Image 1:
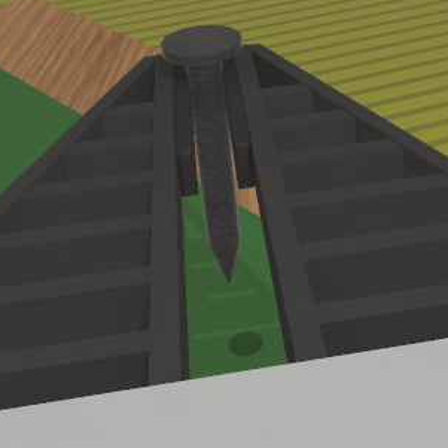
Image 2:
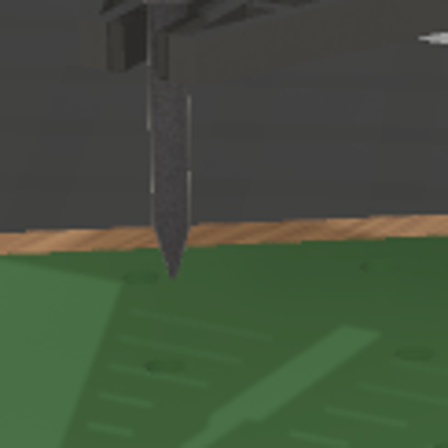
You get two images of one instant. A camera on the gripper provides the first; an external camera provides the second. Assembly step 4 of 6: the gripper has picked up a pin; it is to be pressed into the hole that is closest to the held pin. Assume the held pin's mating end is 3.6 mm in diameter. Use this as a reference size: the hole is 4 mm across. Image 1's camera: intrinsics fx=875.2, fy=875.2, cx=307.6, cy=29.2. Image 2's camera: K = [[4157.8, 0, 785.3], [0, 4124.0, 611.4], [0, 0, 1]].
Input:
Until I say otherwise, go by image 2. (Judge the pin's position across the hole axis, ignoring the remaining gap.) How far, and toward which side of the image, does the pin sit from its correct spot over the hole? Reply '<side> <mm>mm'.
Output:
right 1.0mm
